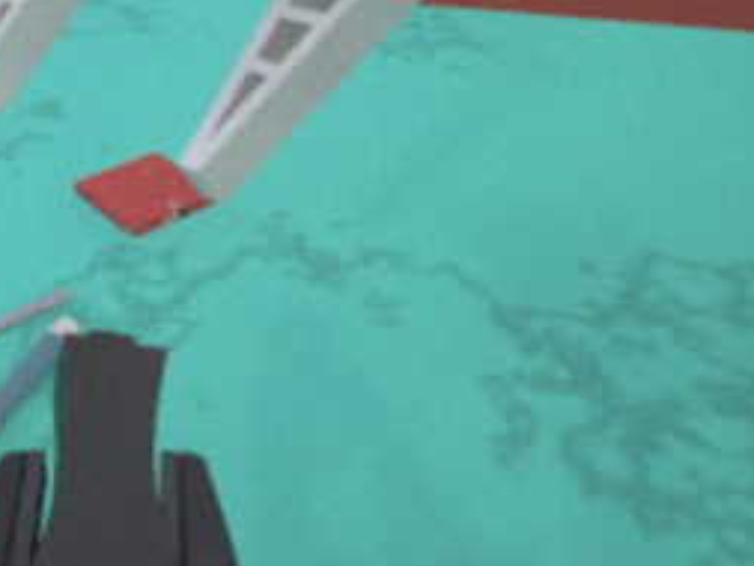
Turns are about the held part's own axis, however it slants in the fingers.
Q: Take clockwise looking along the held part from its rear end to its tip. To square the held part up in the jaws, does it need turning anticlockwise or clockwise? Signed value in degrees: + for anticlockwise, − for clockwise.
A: 10.9
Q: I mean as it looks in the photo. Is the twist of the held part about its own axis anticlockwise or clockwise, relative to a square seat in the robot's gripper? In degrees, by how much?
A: clockwise, 10.9°
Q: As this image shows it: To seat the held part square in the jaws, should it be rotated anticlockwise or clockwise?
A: anticlockwise
